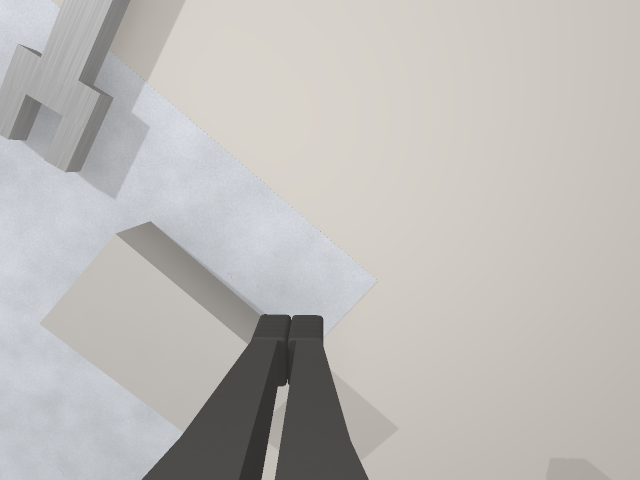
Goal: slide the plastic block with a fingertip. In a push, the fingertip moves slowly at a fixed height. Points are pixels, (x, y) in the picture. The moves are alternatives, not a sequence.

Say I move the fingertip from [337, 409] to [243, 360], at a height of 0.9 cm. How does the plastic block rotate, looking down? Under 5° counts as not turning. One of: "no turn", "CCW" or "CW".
no turn

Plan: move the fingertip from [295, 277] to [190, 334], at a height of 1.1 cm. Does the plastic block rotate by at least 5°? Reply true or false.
false

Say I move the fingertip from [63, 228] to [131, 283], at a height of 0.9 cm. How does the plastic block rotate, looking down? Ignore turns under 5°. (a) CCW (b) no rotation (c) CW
b

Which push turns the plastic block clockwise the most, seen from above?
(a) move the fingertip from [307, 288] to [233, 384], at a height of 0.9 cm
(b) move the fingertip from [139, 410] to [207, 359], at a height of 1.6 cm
(a)
